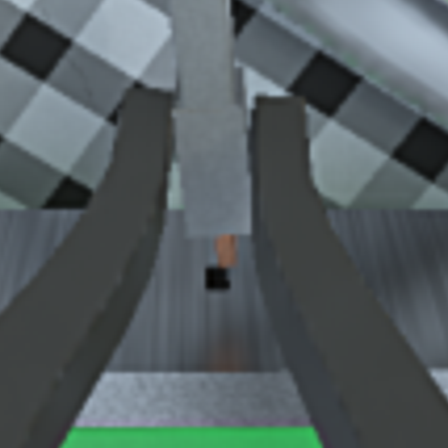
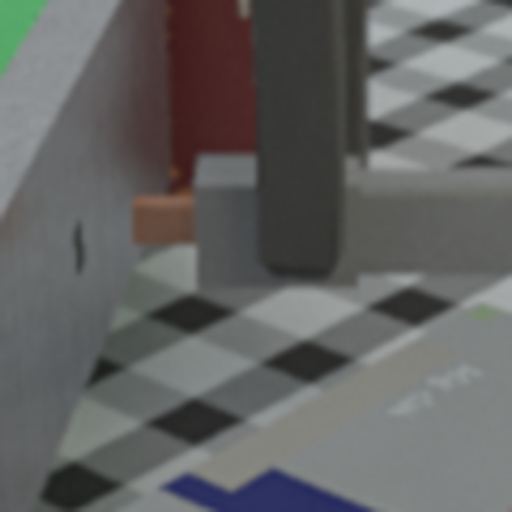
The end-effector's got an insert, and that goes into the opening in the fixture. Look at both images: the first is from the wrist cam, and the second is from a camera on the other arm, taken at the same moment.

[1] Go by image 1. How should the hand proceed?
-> Swing the insert's rear end 5.9 deg to the right, pivoting on its tip. Turn it 2.4 deg anticlockwise, as seen from its rear end. Move the insert 1 mm to the left and 4 mm further from the camera. Then push it straight in.
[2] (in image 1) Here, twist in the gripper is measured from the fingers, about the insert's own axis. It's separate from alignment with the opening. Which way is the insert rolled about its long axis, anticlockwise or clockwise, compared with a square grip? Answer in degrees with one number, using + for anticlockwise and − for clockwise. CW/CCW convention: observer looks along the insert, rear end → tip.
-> 0.0
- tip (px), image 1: x=227, y=255
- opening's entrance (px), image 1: x=217, y=278
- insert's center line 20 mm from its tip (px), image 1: x=210, y=102
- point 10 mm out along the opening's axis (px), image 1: x=217, y=206
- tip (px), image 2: x=133, y=220
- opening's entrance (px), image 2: x=79, y=248
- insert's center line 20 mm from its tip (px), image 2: x=341, y=221
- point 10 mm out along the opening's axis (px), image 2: x=180, y=252
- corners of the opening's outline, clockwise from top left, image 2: x=80, y=217, x=83, y=265, x=77, y=278, x=74, y=229
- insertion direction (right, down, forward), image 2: [-0.99, -0.04, 0.14]
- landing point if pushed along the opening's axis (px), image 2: x=74, y=218
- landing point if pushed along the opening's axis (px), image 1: x=227, y=297
